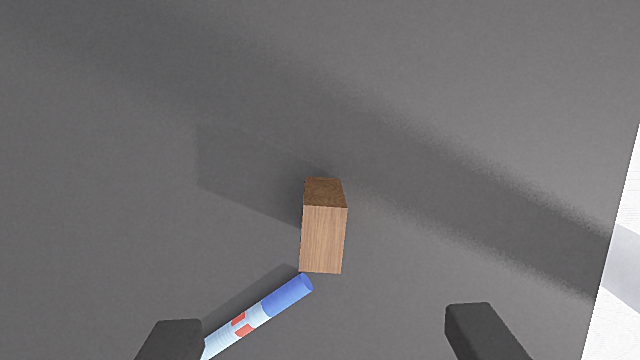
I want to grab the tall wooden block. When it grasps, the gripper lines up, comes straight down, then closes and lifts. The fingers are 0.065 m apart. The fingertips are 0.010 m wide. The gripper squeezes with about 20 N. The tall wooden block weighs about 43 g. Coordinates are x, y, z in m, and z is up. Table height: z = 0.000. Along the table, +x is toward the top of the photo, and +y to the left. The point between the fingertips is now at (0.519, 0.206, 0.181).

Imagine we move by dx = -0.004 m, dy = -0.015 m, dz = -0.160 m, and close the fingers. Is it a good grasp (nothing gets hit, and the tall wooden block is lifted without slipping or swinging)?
No.
